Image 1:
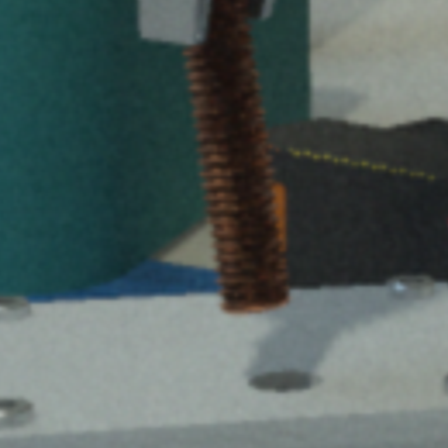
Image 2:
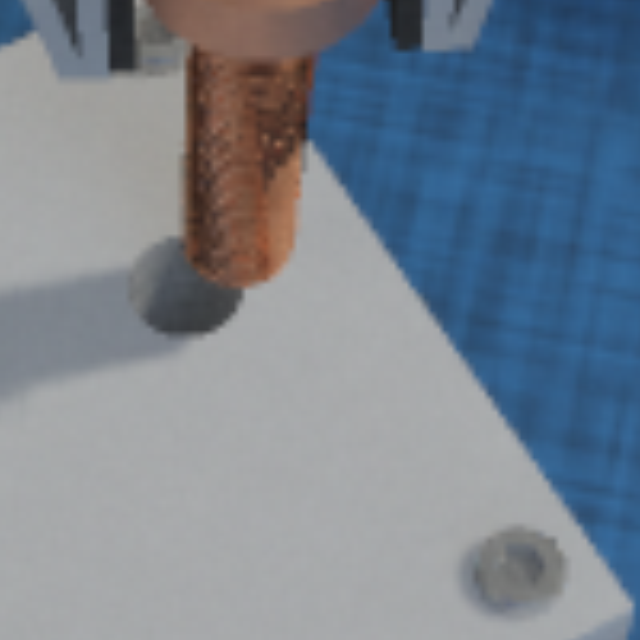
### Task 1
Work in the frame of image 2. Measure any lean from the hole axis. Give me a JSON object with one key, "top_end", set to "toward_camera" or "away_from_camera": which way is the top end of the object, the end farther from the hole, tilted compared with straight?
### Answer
{"top_end": "toward_camera"}
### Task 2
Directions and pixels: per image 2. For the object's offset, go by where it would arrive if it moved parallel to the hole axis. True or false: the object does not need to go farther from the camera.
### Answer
False
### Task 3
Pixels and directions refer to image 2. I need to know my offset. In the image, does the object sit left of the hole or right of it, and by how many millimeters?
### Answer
Right of it, 3.7 mm
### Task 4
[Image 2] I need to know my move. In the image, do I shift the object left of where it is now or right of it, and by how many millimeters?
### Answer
Left of it, 3.7 mm
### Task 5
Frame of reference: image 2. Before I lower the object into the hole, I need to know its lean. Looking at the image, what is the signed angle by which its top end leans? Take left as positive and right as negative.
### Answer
-2°
